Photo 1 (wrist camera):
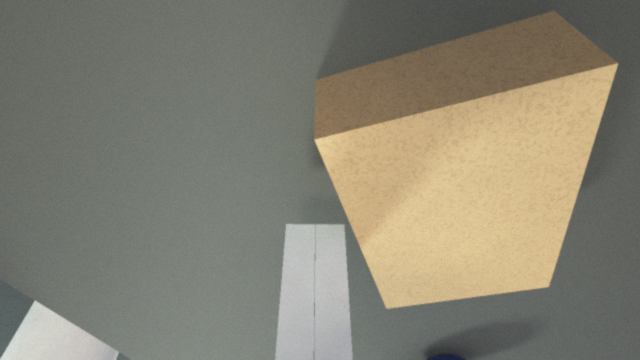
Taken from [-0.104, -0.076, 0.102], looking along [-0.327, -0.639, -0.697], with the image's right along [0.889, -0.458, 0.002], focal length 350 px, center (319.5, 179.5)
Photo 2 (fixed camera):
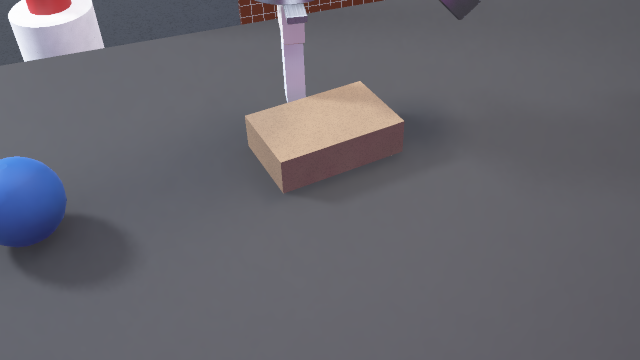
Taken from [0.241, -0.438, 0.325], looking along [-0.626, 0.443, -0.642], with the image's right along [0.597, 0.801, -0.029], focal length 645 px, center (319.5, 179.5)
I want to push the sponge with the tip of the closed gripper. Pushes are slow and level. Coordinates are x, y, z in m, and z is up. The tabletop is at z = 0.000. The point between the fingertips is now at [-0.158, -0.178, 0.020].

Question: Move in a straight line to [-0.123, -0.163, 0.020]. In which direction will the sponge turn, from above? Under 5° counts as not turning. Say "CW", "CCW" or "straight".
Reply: CW
